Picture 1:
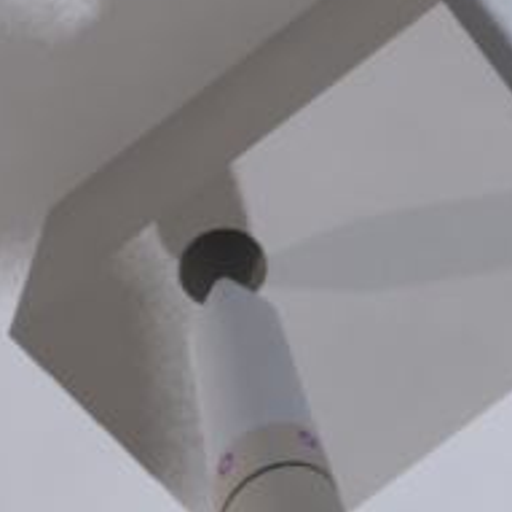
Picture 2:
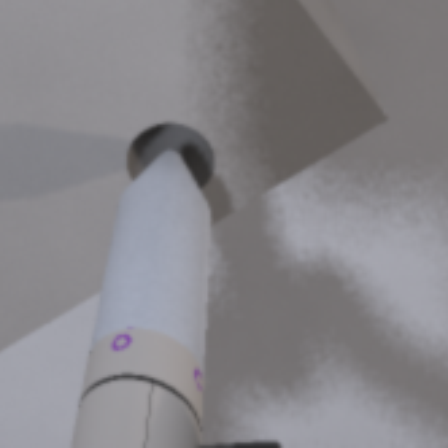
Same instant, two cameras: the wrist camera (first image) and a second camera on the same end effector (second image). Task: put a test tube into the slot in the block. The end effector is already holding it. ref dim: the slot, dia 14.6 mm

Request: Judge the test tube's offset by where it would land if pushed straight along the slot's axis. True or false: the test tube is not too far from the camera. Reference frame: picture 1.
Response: False

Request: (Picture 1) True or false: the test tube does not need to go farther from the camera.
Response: True

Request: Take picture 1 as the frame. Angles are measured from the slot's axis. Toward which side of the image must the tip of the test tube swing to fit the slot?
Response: Right

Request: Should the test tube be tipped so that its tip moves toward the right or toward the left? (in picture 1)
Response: Its tip should move toward the right.

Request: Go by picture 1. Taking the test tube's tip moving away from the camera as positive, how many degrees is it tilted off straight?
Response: 1.8°
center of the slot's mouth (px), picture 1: [222, 268]
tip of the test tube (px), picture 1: [223, 288]
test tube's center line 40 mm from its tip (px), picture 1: [270, 478]
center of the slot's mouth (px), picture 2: [170, 162]
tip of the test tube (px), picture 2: [170, 159]
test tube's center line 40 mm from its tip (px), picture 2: [144, 379]
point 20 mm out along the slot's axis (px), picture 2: [176, 251]
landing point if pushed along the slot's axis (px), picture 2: [170, 151]
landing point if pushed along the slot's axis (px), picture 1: [223, 279]

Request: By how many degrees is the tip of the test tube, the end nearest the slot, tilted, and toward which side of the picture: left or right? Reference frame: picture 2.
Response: 7.1° to the right

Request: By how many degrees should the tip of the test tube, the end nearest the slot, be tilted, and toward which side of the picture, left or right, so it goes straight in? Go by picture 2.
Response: 7.1° to the left
